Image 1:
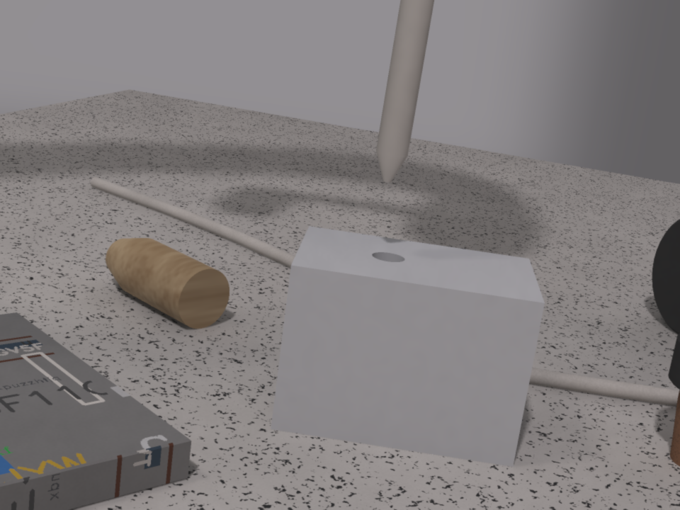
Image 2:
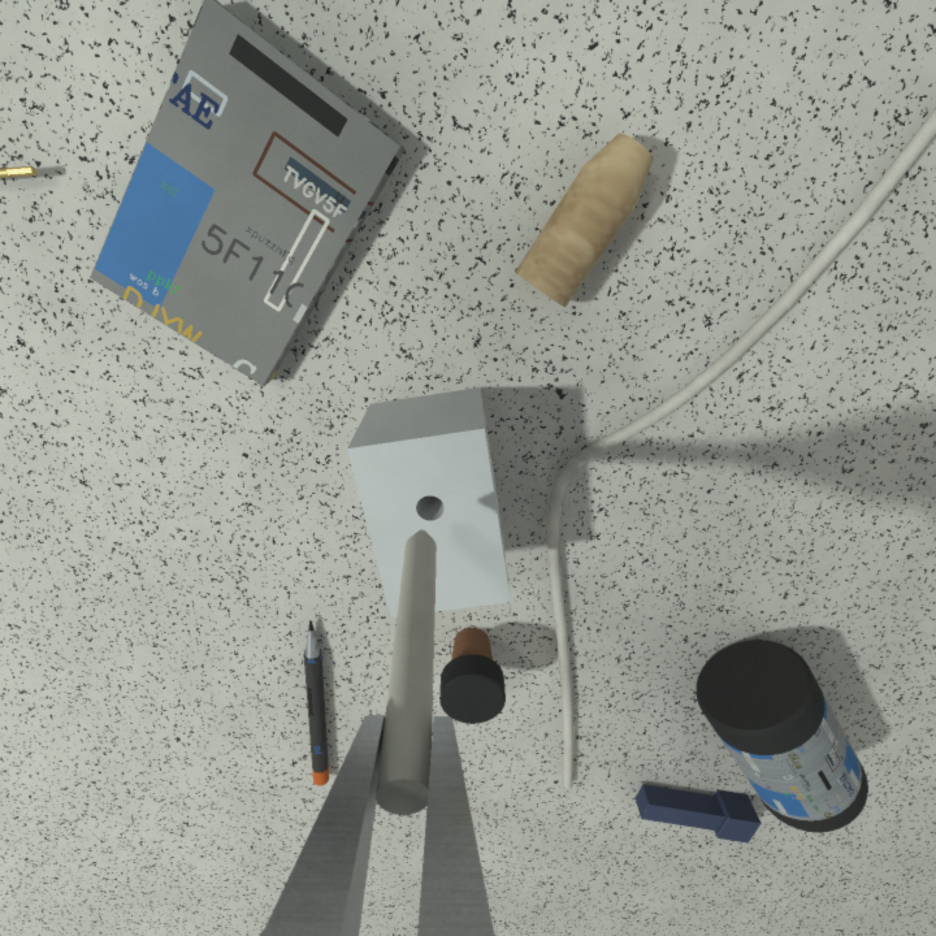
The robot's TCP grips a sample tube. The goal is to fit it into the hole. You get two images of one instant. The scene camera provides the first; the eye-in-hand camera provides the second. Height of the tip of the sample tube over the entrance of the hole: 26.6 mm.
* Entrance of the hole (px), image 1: [388, 257]
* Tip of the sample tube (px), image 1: [387, 181]
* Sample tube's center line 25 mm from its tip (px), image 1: [399, 108]
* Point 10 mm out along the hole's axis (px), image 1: [392, 229]
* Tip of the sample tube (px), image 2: [421, 532]
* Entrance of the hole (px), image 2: [430, 508]
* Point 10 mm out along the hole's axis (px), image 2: [428, 520]
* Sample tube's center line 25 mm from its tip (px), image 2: [419, 572]
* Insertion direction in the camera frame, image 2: [0.00, -0.41, 0.91]
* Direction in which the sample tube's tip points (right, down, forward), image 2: [-0.03, -0.42, 0.91]
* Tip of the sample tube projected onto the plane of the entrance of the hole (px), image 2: [426, 499]
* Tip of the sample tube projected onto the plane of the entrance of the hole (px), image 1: [376, 255]

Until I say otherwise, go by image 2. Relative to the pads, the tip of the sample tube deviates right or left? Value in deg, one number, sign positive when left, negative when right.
2

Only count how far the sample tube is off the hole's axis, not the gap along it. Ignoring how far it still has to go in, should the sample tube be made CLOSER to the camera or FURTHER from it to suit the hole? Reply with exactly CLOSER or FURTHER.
FURTHER

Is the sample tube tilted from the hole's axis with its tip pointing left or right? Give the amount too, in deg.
2° left

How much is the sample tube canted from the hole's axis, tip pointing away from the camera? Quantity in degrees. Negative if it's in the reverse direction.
-1

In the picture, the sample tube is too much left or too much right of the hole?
Too much left

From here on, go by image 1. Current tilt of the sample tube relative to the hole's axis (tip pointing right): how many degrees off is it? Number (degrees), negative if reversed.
-1

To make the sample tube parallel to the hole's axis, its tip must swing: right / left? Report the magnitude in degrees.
1° right
